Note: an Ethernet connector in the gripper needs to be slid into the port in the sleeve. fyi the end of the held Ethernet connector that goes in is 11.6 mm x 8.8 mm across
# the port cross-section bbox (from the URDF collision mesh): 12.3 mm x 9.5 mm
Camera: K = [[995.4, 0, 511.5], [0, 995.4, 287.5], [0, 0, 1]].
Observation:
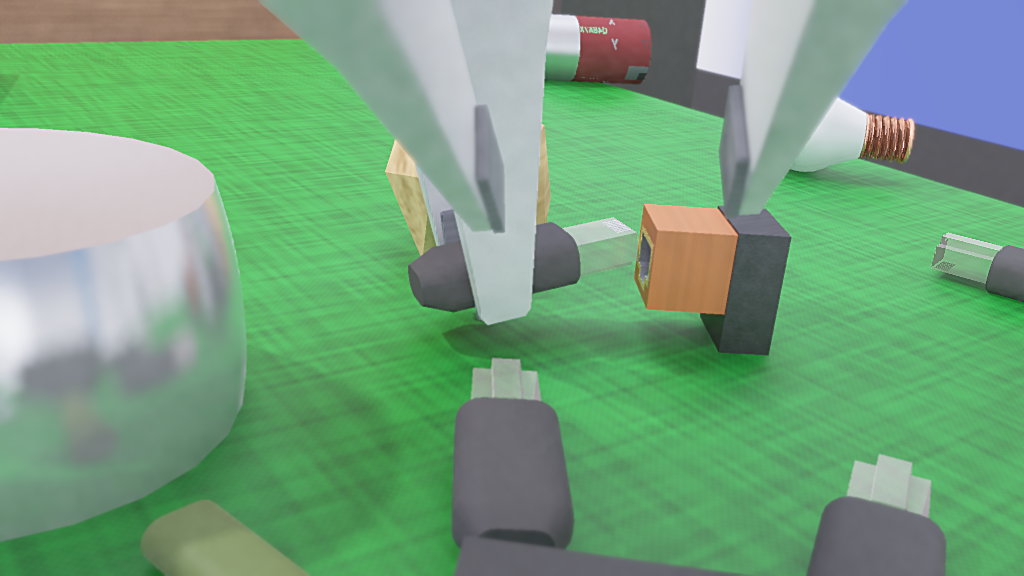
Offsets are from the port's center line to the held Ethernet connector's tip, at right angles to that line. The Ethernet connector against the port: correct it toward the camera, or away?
toward the camera
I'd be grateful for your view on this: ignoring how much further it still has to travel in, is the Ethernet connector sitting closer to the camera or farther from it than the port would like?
farther
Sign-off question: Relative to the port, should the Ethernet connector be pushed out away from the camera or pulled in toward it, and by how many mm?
In toward the camera, 4.3 mm
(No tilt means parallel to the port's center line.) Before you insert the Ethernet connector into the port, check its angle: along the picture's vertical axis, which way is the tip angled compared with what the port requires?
Up
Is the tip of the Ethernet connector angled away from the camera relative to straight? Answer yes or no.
yes
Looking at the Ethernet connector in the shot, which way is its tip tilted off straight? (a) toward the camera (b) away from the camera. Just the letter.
b
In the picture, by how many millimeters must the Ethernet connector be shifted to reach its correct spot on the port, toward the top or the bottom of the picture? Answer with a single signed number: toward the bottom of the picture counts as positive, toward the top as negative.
+3.6 mm
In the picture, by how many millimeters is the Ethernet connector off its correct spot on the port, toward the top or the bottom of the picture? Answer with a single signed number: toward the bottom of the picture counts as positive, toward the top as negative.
-3.6 mm
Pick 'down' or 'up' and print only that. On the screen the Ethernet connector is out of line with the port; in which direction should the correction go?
down
